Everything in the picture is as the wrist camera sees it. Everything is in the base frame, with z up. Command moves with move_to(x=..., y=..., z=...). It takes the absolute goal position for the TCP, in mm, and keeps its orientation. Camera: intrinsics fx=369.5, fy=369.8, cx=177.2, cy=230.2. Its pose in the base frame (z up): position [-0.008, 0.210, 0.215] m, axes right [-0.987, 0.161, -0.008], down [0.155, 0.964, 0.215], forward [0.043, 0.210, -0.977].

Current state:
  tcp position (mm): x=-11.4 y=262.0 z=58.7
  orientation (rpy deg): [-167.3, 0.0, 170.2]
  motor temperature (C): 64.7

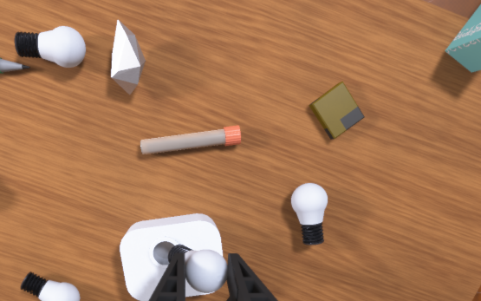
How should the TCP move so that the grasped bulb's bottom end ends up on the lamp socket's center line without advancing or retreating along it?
move_to(x=-4.3, y=264.0, z=58.7)
